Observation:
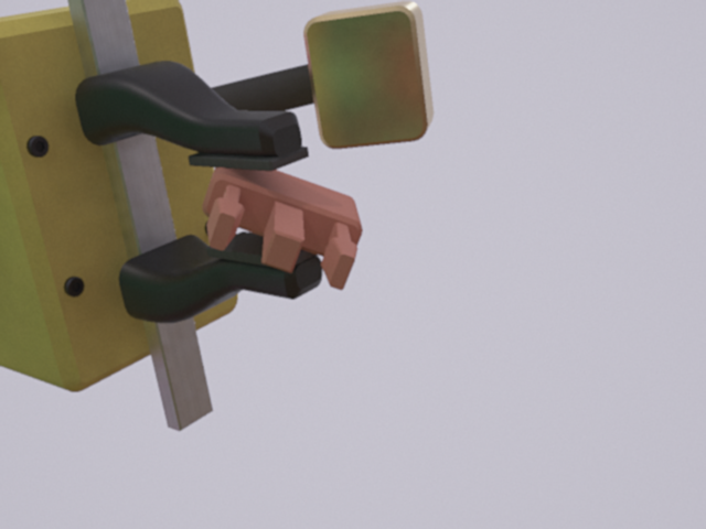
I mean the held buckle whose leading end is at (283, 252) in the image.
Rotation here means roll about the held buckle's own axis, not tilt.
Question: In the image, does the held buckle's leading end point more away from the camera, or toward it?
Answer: Toward
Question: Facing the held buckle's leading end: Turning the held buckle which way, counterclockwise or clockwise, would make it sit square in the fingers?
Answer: Counterclockwise
